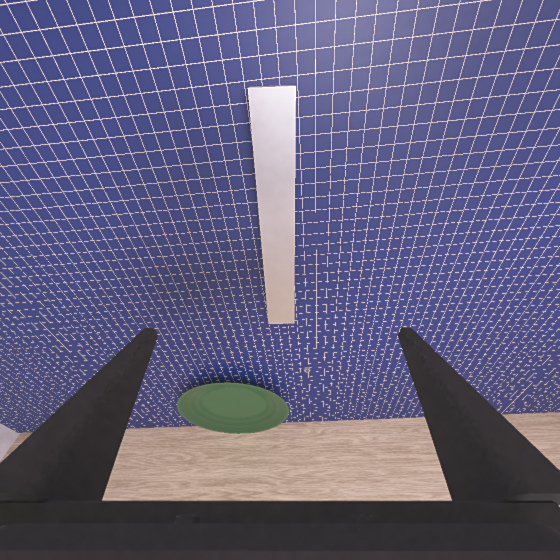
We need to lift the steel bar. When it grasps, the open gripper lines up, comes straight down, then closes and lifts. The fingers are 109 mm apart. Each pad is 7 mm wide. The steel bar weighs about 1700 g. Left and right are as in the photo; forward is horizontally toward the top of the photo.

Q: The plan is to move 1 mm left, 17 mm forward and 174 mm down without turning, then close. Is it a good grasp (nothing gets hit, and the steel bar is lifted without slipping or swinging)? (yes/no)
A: no
